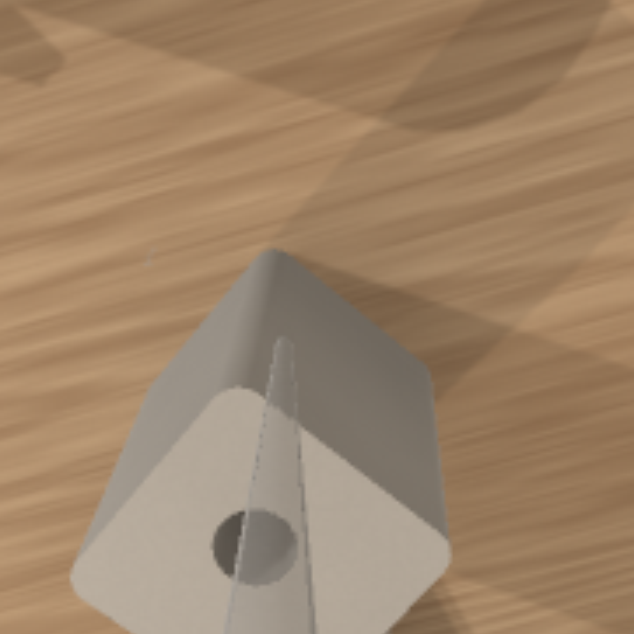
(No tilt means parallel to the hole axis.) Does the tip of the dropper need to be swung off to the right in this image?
Yes.

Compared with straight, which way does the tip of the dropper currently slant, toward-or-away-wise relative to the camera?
Toward the camera

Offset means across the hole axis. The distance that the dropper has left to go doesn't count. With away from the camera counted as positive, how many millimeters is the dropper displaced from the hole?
-22.2 mm
